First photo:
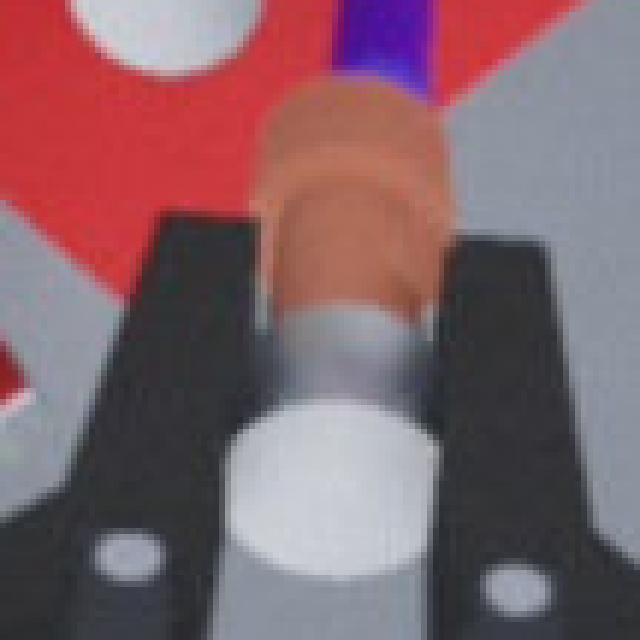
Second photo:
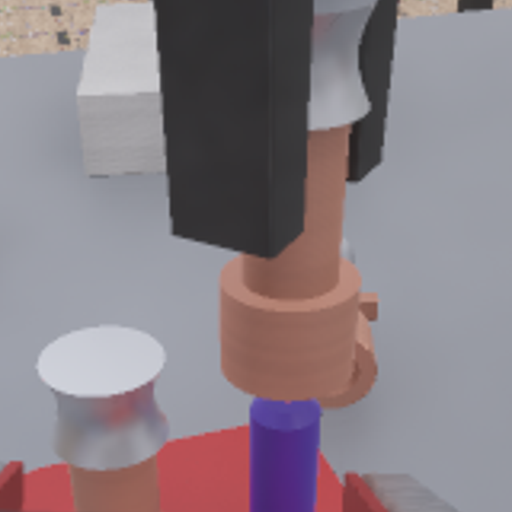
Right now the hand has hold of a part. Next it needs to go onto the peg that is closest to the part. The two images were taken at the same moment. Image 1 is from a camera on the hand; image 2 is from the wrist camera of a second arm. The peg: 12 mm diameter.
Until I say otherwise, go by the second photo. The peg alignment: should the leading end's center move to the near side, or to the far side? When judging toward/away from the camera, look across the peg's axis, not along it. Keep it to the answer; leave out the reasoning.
Far side
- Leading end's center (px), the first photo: [352, 156]
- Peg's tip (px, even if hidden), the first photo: [376, 111]
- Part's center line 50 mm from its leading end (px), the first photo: [337, 449]
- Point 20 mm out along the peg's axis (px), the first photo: [369, 205]
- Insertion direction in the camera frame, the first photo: [0.05, -0.48, 0.88]
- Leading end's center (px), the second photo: [286, 365]
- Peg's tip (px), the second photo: [285, 399]
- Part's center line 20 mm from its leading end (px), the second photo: [290, 251]
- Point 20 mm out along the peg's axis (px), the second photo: [288, 295]
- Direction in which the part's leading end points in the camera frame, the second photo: [0.03, 0.80, 0.60]
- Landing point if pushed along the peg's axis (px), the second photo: [285, 408]
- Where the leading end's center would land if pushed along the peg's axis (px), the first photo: [355, 118]
